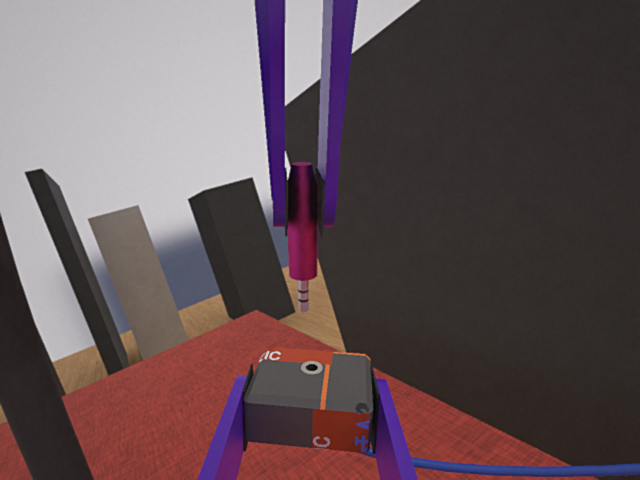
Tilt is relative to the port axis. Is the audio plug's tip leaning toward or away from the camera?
It's leaning away from the camera.

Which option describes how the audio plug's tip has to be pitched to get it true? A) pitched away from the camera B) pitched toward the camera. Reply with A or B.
B

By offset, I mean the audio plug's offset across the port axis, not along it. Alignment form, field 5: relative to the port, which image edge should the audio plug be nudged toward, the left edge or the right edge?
Right edge

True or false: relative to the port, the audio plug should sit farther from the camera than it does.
False
